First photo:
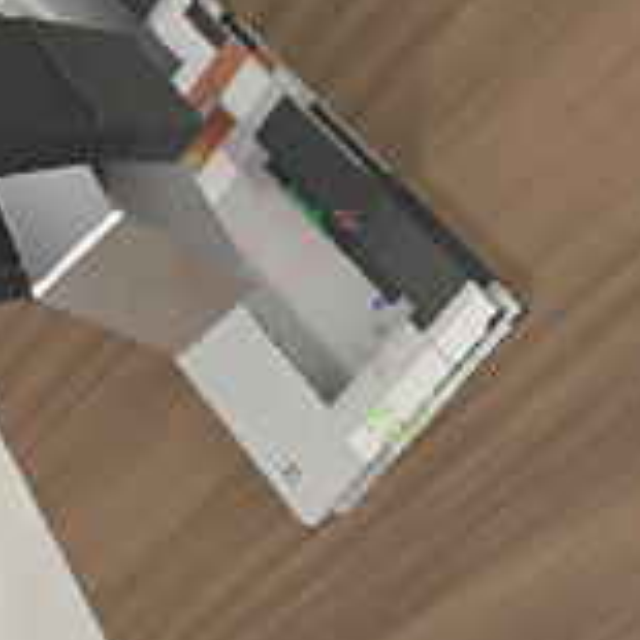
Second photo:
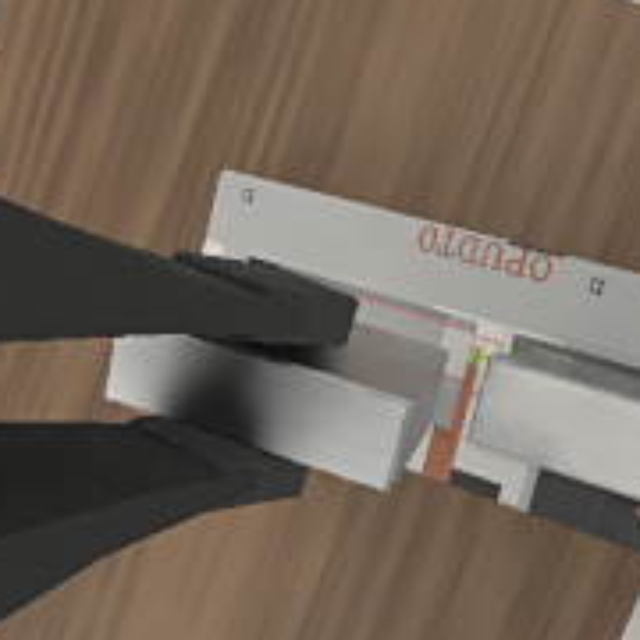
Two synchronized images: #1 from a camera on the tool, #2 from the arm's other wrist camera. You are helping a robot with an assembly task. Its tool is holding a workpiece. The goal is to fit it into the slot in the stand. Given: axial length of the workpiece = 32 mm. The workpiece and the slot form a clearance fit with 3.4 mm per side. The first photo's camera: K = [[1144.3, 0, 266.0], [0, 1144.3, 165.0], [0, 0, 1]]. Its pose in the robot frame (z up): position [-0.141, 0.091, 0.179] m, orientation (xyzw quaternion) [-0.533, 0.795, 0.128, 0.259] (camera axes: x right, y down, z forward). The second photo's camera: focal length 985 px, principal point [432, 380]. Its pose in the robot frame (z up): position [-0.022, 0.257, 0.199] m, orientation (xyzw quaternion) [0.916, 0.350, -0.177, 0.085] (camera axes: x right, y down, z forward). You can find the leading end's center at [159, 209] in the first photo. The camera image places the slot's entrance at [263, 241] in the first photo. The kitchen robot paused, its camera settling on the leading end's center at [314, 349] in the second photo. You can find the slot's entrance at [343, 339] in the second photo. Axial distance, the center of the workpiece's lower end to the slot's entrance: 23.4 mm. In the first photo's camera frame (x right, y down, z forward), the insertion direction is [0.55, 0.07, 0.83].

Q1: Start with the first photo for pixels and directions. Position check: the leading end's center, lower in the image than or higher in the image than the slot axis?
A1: higher
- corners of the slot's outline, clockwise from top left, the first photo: [205, 89], [412, 309], [326, 408], [137, 184]
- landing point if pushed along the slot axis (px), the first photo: [241, 214]
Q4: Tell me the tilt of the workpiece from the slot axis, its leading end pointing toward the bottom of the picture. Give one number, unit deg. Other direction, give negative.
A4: 18
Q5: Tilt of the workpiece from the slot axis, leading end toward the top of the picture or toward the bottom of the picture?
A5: down
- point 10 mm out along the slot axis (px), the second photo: [320, 339]
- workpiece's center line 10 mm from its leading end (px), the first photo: [119, 187]
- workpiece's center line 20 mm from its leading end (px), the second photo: [277, 380]
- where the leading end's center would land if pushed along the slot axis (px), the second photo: [369, 349]
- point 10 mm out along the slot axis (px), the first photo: [230, 240]
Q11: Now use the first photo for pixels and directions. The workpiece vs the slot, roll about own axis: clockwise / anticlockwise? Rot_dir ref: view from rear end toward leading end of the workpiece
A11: clockwise
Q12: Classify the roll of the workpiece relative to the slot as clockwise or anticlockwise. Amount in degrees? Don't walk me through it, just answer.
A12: clockwise, 4°
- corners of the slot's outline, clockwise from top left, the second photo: [245, 255], [477, 322], [448, 431], [222, 355]
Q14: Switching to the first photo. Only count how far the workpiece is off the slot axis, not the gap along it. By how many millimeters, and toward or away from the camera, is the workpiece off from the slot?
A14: 4.8 mm away from the camera.
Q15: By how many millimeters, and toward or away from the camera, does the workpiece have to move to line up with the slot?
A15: 4.8 mm toward the camera.
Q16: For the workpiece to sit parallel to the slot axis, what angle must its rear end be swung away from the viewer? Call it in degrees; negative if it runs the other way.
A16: -3
